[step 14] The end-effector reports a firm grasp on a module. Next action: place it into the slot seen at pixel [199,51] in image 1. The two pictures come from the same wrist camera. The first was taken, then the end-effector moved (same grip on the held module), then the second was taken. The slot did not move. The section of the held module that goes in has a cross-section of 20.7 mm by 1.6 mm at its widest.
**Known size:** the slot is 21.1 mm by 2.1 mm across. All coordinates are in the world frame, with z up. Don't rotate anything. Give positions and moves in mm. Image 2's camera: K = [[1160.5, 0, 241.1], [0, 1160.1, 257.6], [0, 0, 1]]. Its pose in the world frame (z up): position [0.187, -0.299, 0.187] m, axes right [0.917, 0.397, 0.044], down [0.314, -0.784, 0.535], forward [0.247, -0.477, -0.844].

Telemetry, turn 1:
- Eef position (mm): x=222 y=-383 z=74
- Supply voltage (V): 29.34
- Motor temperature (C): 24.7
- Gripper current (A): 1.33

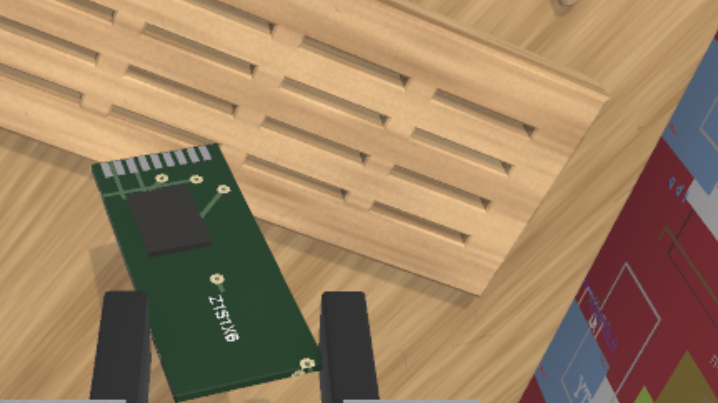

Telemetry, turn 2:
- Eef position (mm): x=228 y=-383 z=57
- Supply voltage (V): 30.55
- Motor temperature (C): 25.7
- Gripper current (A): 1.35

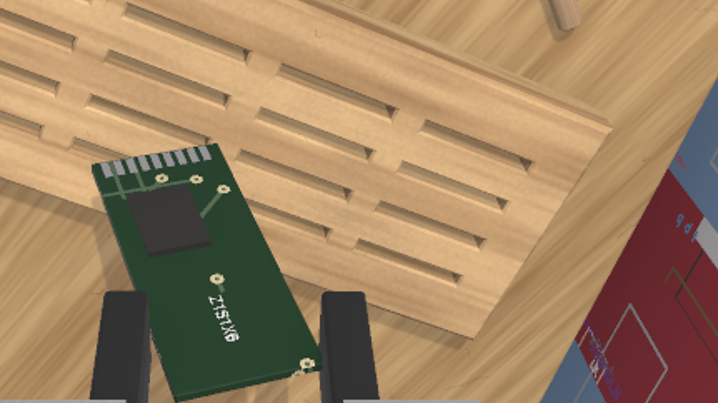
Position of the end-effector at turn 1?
x=222 y=-383 z=74

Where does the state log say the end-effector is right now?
x=228 y=-383 z=57
